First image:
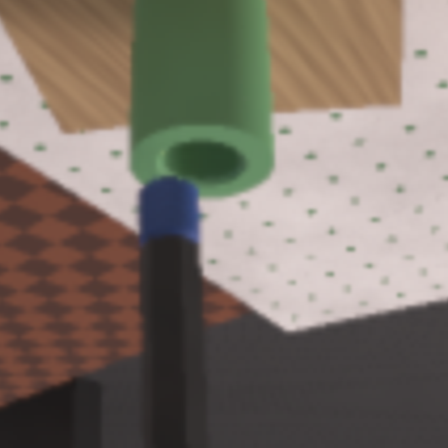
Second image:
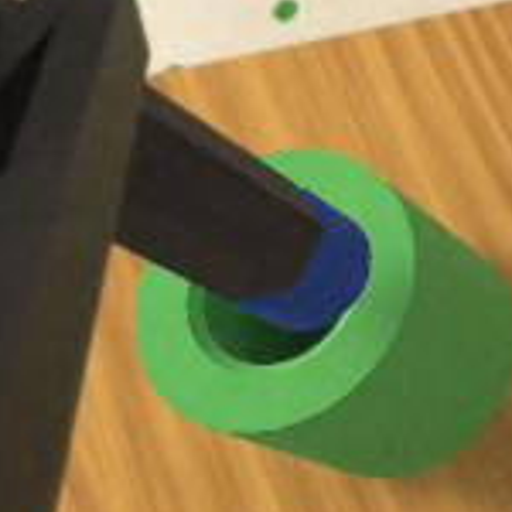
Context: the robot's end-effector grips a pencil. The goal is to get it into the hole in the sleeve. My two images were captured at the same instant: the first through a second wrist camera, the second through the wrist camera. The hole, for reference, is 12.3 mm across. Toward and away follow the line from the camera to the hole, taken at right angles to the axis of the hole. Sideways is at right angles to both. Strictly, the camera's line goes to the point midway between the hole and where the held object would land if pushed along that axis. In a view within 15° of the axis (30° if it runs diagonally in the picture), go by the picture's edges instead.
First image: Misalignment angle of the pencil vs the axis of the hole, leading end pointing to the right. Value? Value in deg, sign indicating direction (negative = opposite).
-2
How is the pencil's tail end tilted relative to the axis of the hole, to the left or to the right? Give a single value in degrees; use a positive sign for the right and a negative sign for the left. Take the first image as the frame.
2
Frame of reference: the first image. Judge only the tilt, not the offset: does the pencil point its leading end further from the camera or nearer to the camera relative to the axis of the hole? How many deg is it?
1° nearer
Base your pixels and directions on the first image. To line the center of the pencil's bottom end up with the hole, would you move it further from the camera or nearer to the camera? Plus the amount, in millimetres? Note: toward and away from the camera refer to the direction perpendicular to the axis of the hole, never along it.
0.2 mm further
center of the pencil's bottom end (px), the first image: (168, 187)
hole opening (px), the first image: (201, 164)
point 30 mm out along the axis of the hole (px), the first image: (202, 341)
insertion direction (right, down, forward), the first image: [0.01, -0.97, 0.24]
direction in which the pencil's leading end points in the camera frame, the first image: [-0.02, -0.97, 0.22]
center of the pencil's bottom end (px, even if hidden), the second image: (317, 273)
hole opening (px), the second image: (274, 285)
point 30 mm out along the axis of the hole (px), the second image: (102, 193)
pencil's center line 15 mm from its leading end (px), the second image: (235, 225)
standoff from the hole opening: 4.3 mm
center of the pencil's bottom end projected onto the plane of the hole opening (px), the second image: (336, 284)
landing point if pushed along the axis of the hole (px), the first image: (168, 163)
